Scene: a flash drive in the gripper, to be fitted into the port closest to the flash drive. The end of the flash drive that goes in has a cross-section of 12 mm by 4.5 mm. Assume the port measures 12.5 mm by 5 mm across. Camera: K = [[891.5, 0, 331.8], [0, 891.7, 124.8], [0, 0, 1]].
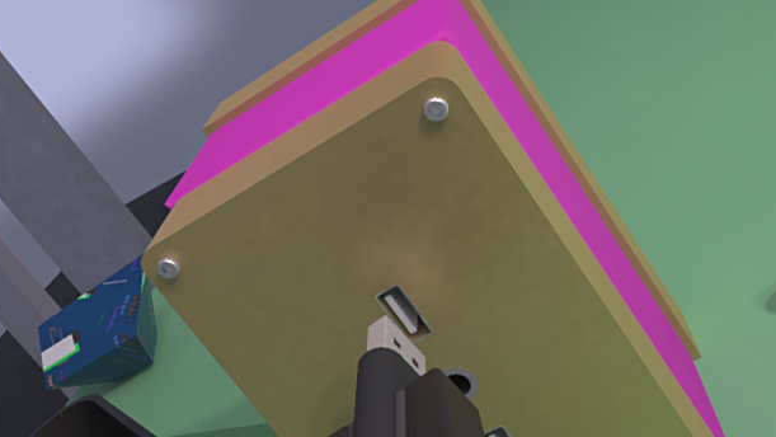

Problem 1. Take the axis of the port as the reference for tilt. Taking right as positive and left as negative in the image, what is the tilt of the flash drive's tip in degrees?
-2.8°
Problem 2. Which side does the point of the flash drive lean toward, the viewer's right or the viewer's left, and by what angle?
The viewer's left, 2.8°
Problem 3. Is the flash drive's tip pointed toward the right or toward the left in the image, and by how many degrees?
Toward the left, 2.8°
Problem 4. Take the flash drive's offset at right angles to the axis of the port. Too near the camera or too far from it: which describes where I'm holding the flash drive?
Too far from it.
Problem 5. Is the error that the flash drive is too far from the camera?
Yes
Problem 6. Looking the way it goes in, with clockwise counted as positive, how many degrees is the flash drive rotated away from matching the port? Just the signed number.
-5.8
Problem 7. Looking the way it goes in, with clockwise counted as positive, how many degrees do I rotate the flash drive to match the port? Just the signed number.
+5.8
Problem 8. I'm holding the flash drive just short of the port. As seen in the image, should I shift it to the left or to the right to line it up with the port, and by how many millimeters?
To the right, 1.0 mm
